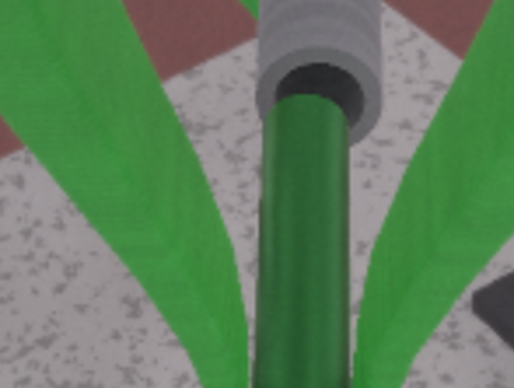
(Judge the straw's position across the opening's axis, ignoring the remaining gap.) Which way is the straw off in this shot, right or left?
It's off to the left.
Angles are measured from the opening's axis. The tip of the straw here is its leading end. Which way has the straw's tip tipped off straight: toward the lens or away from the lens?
Away from the lens, by 5.0°.
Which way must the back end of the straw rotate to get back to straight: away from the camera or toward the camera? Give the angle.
Away from the camera, 5.0°
